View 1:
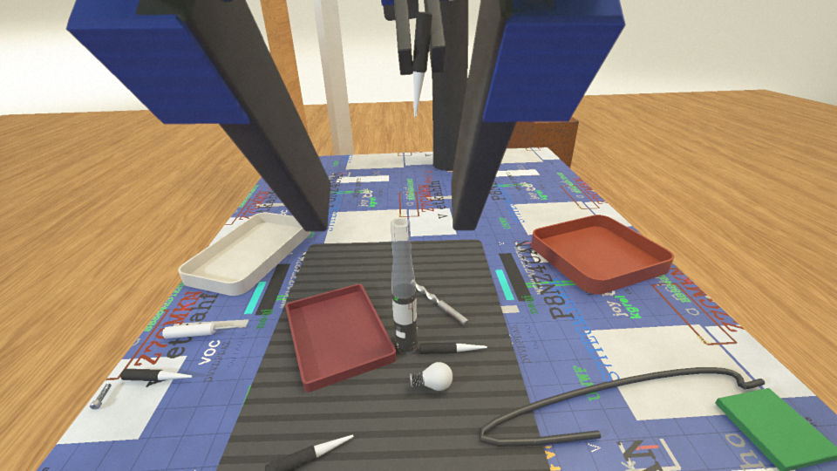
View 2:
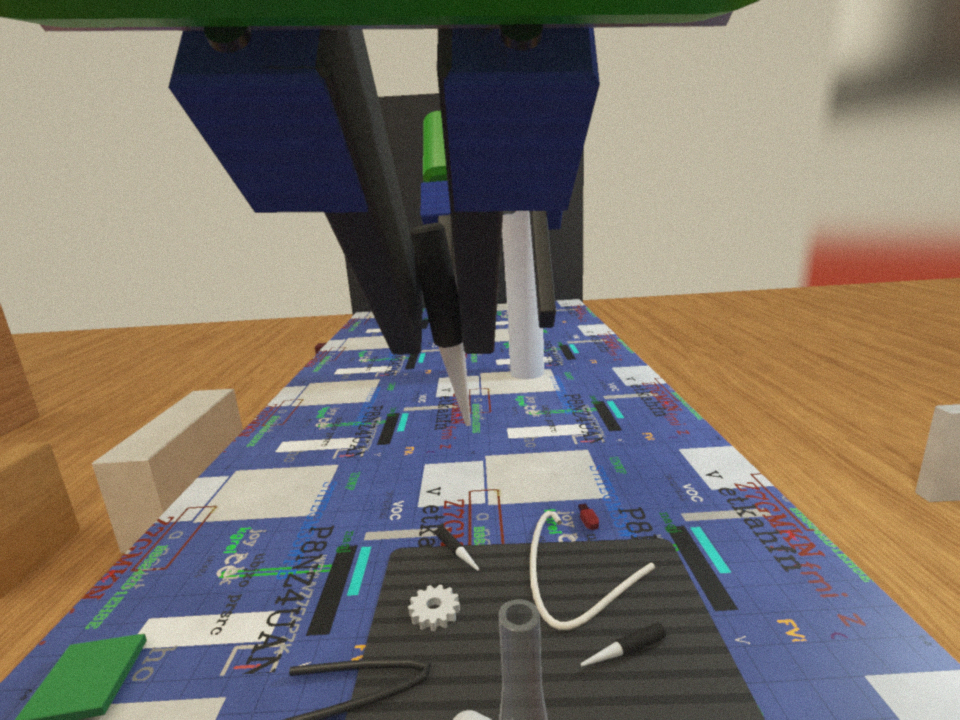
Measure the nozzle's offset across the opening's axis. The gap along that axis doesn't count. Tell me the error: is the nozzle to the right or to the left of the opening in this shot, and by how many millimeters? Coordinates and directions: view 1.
To the right, 15.1 millimeters

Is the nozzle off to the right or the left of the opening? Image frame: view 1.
It's off to the right.

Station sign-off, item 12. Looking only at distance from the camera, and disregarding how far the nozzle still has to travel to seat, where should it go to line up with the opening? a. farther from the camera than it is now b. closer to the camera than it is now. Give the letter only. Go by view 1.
b

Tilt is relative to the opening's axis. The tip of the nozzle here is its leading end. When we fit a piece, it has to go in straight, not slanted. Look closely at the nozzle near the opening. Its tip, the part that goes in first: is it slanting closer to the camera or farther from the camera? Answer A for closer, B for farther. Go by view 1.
A

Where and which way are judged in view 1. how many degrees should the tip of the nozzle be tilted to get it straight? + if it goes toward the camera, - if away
-4°

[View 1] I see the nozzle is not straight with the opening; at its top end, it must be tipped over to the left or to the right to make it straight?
It must be tipped to the left.

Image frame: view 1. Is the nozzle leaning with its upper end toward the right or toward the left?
Its upper end is leaning toward the right.
